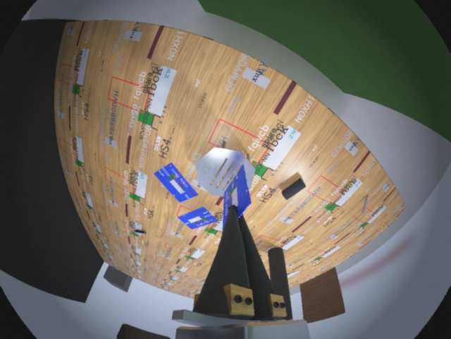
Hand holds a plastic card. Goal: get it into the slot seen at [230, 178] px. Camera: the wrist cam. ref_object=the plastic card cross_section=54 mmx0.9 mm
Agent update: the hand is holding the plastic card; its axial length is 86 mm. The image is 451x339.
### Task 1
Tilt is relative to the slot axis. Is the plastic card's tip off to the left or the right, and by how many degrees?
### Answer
The left, 4°
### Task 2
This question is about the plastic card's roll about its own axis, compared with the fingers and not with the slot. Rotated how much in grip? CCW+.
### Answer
+15°
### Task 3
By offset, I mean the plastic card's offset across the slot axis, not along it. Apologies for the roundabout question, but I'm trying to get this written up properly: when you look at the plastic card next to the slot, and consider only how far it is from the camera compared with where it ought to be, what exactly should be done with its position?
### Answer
Move it farther from the camera
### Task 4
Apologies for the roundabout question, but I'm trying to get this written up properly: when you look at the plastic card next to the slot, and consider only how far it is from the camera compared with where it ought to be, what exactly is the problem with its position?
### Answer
It's too close to the camera
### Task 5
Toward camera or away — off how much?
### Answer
9.0 mm toward the camera.
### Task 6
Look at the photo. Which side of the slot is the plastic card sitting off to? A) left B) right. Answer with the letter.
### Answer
B
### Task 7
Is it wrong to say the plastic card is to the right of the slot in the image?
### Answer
No
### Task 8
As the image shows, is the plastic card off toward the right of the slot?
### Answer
Yes
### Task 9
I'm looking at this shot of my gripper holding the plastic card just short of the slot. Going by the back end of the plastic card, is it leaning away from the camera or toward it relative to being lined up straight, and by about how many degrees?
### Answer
Toward the camera, 7°
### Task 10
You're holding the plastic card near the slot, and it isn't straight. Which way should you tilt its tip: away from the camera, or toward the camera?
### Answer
toward
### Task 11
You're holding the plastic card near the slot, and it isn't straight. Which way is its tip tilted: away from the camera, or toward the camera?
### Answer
away
